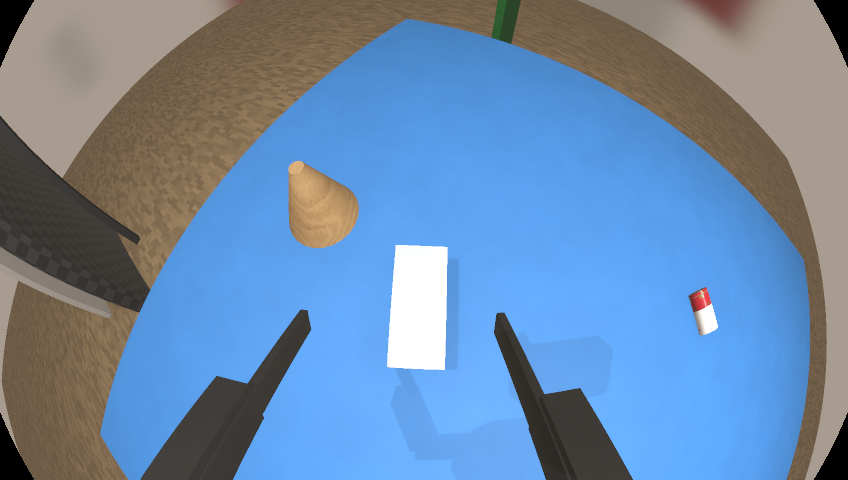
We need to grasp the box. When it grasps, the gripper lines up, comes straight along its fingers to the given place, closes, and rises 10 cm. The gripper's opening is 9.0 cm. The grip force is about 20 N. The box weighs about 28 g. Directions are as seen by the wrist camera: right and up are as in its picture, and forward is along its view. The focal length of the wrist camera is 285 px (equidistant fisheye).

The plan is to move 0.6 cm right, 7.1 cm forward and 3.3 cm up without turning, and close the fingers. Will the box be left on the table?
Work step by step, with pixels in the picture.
Open fingertips: (353, 248) and (479, 249)
Their height above the table: 4.5 cm
Way in: clear.
Between the pads: nothing. They close 1.3 cm short of it.
Answer: Yes

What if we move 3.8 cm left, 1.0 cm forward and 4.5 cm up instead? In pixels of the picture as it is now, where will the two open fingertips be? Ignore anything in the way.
(253, 229) and (414, 228)

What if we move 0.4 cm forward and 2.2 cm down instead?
(316, 357) and (490, 361)
